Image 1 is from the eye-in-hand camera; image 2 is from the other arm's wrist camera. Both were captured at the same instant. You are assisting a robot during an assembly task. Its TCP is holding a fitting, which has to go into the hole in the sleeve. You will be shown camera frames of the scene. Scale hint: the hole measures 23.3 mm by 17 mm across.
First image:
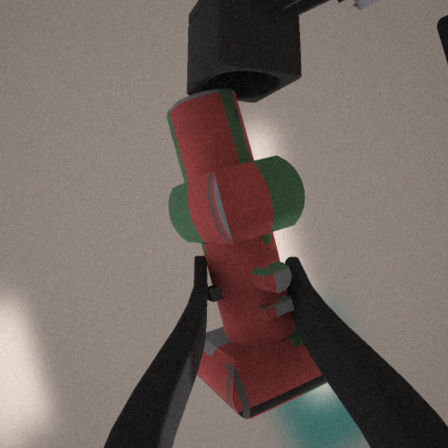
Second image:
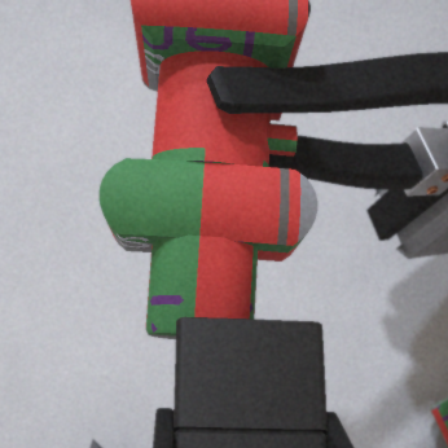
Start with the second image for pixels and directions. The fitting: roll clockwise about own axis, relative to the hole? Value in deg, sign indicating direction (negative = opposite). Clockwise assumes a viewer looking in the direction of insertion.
0.8
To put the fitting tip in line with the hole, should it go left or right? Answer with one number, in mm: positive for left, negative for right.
-9.4
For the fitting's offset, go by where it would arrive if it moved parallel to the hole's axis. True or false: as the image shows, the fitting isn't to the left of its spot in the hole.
False
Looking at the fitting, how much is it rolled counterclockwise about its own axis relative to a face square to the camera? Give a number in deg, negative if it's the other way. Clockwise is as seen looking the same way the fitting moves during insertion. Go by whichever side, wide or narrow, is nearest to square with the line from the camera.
0.7
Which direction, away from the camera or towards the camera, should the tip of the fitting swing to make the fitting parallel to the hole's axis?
Towards
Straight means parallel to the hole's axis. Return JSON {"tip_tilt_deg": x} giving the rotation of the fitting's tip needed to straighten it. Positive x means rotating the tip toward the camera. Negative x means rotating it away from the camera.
{"tip_tilt_deg": 15.8}
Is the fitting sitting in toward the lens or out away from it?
out
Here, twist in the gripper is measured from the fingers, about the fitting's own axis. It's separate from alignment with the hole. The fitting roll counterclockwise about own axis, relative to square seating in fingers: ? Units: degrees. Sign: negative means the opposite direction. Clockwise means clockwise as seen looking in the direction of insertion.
-18.3
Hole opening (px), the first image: (240, 86)
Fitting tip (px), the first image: (199, 102)
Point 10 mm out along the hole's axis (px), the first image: (240, 124)
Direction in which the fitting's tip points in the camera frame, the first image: [-0.26, -0.96, -0.09]
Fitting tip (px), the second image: (199, 338)
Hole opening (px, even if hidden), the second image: (244, 338)
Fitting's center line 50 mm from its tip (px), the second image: (212, 120)
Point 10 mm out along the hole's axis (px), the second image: (244, 293)
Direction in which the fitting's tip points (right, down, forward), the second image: [-0.07, 1.00, -0.03]
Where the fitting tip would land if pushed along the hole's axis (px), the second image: (198, 351)
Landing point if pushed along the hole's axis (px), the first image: (199, 91)
